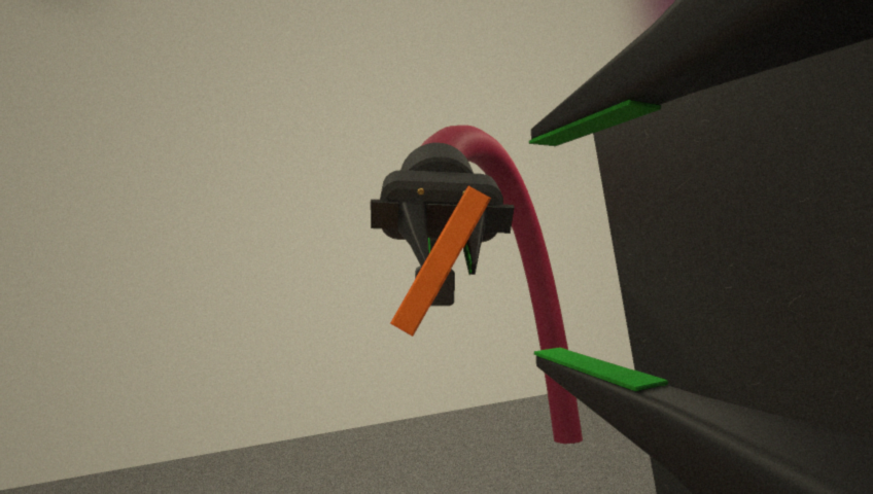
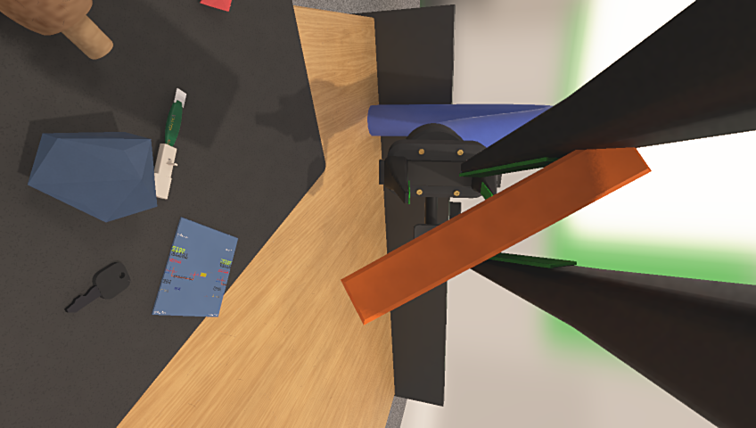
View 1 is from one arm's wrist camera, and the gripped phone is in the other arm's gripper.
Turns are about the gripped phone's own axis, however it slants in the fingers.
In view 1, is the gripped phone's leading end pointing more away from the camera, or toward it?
Toward
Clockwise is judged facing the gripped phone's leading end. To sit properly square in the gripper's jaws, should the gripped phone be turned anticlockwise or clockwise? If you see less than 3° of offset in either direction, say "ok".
Anticlockwise
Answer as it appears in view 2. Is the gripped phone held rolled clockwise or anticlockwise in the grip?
Anticlockwise
